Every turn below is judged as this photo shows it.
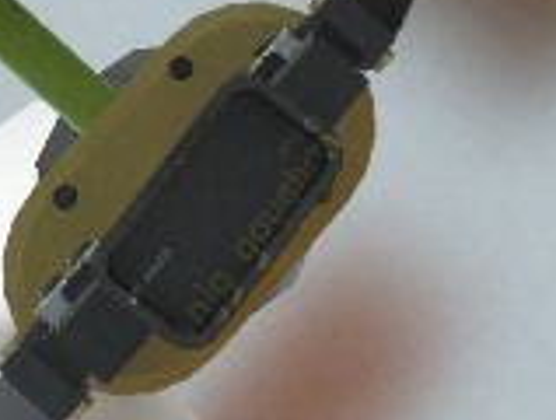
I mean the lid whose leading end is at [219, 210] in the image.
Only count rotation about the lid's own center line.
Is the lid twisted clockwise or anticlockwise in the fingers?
anticlockwise
